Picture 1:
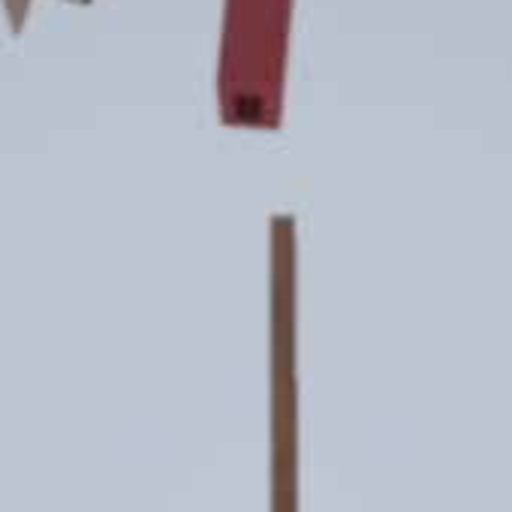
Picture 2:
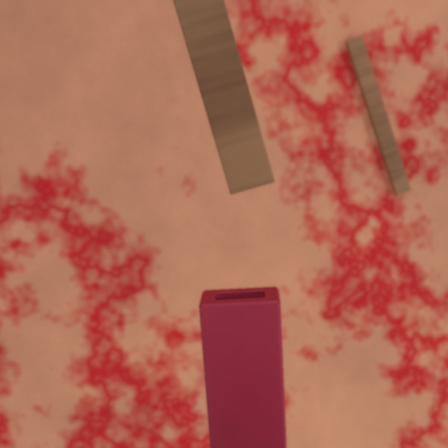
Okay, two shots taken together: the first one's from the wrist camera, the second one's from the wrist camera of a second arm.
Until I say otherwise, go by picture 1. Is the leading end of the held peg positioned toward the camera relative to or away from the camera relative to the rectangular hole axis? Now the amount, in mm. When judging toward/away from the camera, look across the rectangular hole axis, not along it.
Away, 2.6 mm

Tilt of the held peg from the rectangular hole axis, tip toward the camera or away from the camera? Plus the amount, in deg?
Away, 14°

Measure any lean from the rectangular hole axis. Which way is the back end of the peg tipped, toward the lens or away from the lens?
Toward the lens

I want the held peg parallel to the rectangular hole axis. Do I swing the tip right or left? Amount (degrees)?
Right, 5°

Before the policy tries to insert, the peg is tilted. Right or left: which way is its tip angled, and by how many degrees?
Left, 5 degrees

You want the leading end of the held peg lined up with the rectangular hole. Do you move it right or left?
Left

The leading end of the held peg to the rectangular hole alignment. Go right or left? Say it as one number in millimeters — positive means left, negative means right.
6.4
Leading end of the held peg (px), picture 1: (282, 231)
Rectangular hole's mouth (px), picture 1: (248, 109)
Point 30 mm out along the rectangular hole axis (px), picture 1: (226, 315)
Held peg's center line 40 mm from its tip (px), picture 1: (284, 493)
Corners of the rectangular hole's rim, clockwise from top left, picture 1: (232, 93), (262, 96), (264, 123), (235, 121)
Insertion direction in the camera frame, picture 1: [0.10, -0.99, 0.14]
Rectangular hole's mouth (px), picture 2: (239, 295)
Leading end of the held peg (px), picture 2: (253, 188)
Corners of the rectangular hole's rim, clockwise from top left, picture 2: (215, 292), (264, 290), (265, 297), (214, 300)
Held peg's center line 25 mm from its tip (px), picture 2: (207, 30)
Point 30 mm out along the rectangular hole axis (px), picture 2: (227, 100)
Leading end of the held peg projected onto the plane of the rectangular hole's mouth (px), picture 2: (258, 283)
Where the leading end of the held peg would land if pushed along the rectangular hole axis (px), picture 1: (293, 122)

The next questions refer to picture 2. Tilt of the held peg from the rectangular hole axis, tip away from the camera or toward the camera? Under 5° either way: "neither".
Toward

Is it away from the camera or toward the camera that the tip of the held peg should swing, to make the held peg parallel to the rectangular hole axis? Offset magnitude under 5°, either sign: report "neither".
Away
